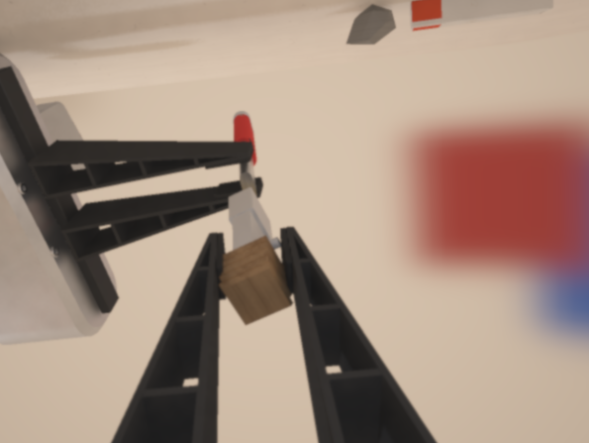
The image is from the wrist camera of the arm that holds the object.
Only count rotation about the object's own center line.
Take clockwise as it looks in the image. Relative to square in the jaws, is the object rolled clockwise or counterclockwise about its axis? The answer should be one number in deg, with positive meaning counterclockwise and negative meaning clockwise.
+22.8
